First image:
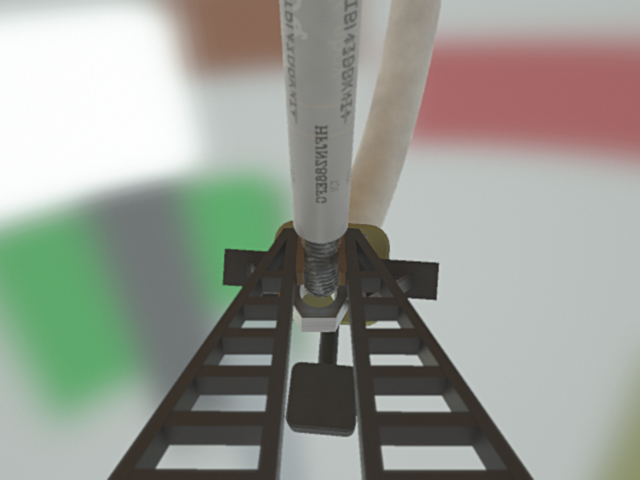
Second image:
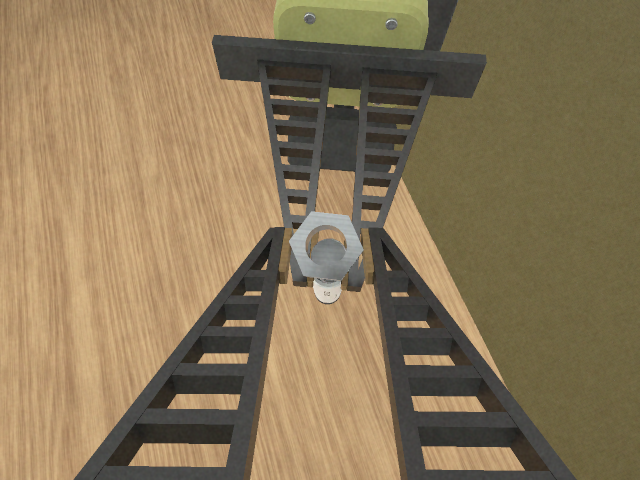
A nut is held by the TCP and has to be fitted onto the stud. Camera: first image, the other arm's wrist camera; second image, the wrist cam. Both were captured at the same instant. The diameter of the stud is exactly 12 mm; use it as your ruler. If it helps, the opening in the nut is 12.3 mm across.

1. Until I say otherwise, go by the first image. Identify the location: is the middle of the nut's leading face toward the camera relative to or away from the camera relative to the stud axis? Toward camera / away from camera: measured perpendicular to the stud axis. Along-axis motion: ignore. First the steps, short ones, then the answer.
Leading end at (318, 291), stud at (320, 283)
Gap along the axis ≈ 1.2 mm
Pushed straight on, it lands at (318, 288)
Its miss has a component of 5.3 px toward the camera
Scale that way ≈ 2.48 px/mm
Offset = 5.3 / 2.48 = 2.1 mm
So: Toward
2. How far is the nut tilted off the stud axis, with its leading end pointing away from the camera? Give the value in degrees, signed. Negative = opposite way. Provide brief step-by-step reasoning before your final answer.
Leading end at (318, 291)
10 mm back along its center line: (317, 305)
If it were straight, that would be at (318, 308)
The difference has a component of 2.2 px away from the camera
At about 2.44 px/mm, that's 2.2 / 2.44 = 0.9 mm
Its rear end leans asin(0.9 / 10) = 5° that way, so its leading end points toward the camera
So: -5
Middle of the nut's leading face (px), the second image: (327, 248)
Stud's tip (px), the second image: (328, 256)
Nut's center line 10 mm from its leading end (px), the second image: (326, 245)
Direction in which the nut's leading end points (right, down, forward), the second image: [0.05, 0.11, 0.99]
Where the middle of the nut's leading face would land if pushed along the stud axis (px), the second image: (327, 249)
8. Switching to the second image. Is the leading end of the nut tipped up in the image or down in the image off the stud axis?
Up
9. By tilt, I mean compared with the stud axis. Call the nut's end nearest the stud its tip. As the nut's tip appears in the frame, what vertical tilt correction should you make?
Tip tilted down
